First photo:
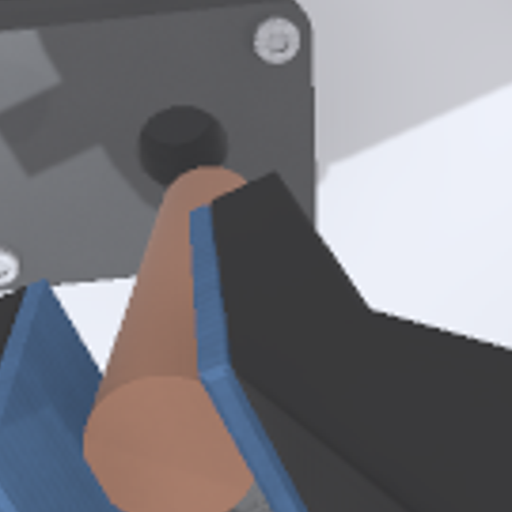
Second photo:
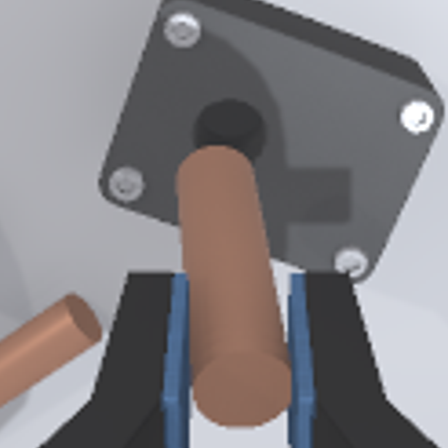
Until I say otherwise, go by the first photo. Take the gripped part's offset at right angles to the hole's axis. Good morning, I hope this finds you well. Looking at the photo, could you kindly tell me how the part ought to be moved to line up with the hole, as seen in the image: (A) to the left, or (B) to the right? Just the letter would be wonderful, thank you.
A
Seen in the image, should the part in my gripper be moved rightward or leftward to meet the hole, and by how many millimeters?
Leftward, 2.3 mm
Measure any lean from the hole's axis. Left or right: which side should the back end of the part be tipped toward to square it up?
Right
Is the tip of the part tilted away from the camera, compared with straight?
Yes
